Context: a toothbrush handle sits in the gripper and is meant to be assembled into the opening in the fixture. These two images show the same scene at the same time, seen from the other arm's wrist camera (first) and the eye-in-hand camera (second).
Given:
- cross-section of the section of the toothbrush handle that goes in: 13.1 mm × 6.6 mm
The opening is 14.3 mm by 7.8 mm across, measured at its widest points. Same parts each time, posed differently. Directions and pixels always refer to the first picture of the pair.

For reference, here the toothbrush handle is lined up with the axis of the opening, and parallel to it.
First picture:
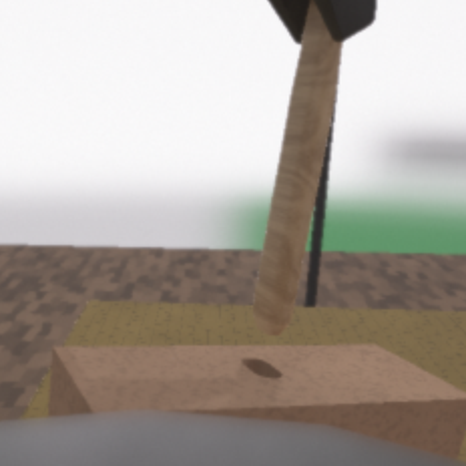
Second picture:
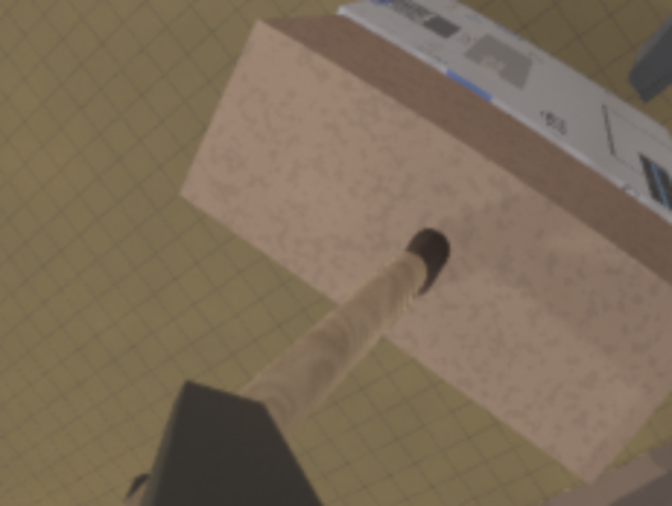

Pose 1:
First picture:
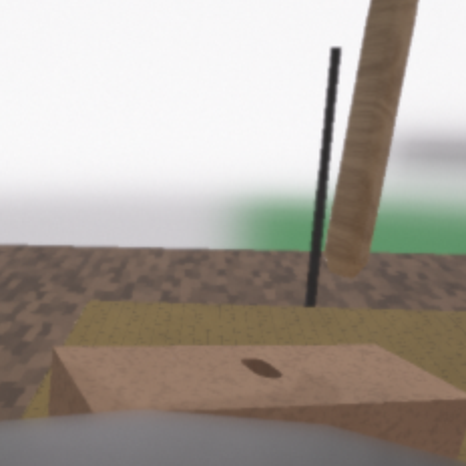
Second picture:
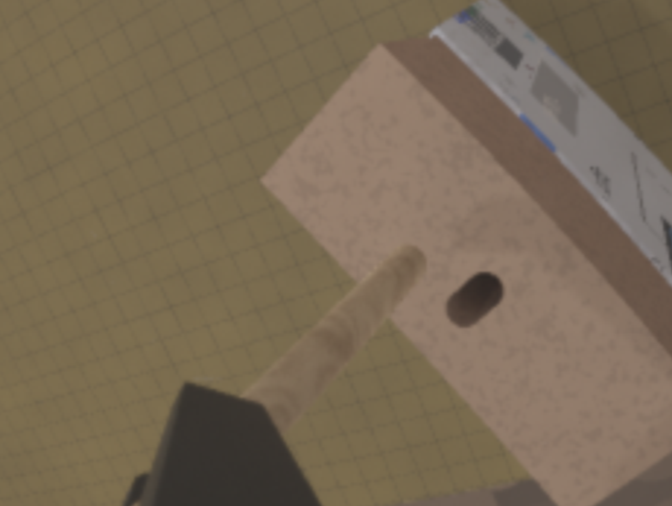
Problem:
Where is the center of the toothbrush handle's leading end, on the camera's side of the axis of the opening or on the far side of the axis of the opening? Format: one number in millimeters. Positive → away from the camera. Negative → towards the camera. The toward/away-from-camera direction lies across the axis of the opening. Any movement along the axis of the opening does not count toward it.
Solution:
+4
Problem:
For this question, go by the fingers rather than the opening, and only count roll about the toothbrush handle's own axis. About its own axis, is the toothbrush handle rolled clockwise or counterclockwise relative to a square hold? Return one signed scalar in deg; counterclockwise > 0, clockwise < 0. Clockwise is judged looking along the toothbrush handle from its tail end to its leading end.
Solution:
-12
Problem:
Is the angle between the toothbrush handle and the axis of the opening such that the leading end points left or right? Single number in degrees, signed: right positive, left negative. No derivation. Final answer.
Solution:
+2
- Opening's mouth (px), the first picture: (261, 367)
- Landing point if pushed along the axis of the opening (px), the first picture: (320, 373)
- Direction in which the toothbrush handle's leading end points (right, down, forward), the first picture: [-0.08, 0.94, 0.34]

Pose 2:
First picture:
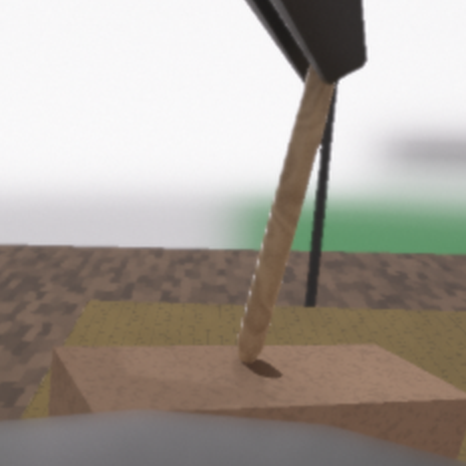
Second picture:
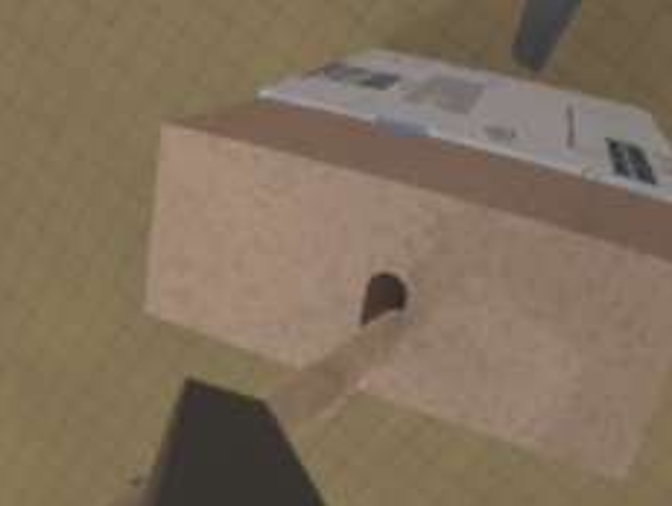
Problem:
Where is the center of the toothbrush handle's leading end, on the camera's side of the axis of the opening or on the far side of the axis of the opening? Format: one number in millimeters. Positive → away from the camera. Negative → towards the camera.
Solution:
+2
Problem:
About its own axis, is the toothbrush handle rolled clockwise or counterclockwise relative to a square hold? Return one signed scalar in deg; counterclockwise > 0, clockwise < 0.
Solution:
-11
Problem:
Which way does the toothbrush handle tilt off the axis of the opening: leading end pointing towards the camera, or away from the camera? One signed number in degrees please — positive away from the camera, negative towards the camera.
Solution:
+8
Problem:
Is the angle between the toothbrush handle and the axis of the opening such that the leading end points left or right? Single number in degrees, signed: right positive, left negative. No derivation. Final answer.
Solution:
-4
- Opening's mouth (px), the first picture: (261, 367)
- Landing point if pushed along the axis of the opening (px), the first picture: (245, 363)
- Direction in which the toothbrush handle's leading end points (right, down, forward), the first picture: [-0.16, 0.86, 0.48]

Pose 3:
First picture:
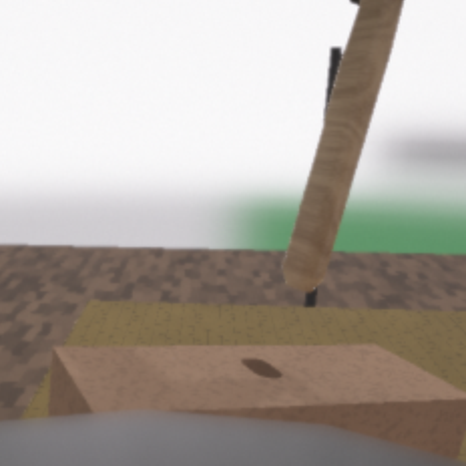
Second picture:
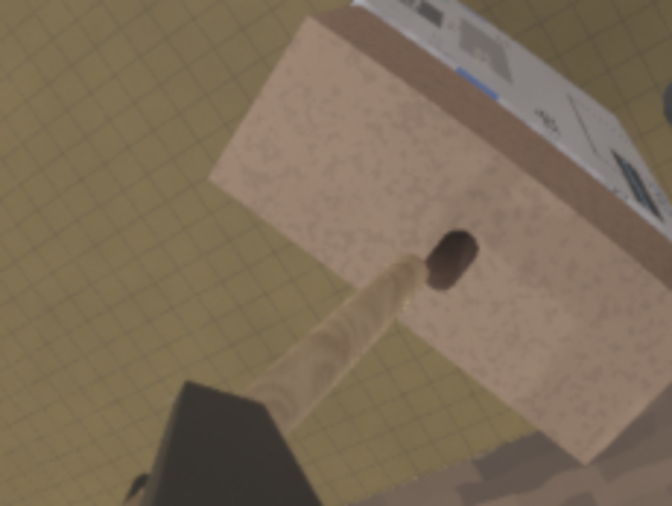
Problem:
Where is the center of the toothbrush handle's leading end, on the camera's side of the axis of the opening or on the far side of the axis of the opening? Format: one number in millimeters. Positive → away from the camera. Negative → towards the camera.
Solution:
+3
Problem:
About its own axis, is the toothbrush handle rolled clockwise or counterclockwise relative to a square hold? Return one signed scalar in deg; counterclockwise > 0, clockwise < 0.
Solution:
-4
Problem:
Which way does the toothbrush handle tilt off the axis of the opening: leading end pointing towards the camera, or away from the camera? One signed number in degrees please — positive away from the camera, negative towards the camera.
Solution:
-6
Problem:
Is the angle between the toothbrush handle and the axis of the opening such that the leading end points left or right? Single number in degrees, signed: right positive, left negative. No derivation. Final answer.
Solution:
-5
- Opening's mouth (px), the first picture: (261, 367)
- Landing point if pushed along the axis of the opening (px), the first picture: (282, 367)
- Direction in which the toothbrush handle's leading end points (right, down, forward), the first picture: [-0.22, 0.94, 0.27]

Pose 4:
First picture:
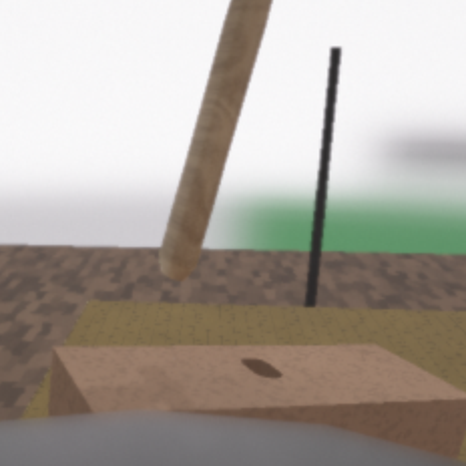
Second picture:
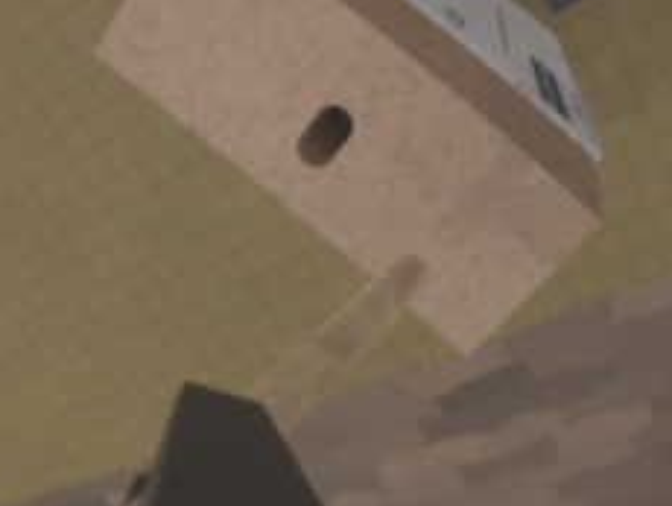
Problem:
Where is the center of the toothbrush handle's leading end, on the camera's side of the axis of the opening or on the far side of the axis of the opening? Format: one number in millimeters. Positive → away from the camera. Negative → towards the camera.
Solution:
-11
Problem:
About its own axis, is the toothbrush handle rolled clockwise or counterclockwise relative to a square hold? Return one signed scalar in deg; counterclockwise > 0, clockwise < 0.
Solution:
-11
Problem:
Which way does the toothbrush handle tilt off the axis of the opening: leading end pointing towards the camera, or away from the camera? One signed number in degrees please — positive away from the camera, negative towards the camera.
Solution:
-4
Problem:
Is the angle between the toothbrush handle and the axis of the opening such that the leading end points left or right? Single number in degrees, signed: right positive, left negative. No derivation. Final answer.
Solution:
-8
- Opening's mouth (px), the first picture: (261, 367)
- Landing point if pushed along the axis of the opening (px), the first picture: (160, 366)
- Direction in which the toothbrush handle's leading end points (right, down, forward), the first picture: [-0.26, 0.92, 0.29]

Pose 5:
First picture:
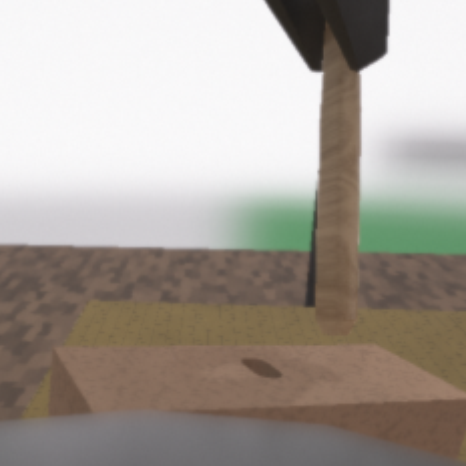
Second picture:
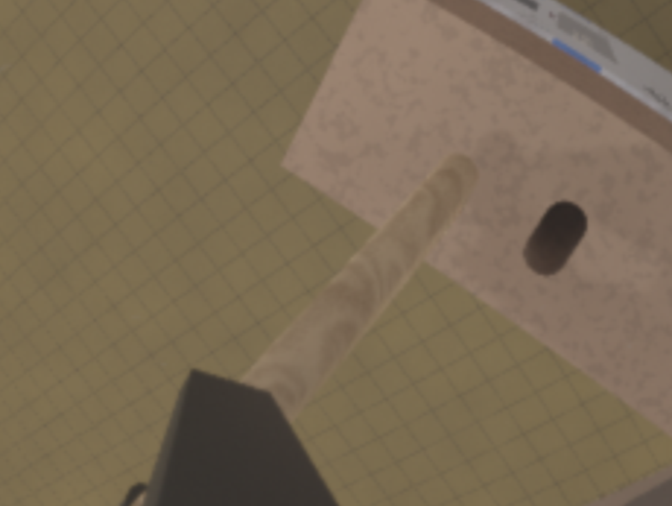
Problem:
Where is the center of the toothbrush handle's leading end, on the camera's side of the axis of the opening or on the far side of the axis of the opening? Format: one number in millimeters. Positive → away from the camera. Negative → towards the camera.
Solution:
+8
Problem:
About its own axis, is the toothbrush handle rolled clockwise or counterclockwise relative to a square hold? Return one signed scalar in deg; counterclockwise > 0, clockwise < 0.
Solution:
0
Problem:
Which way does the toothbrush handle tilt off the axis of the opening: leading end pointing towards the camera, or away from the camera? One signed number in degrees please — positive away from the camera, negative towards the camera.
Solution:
-14
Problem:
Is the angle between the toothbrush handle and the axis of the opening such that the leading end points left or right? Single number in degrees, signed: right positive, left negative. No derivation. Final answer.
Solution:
+10
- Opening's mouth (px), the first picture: (261, 367)
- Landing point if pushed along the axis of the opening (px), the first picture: (327, 370)
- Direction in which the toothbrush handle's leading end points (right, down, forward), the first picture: [0.00, 1.00, 0.07]
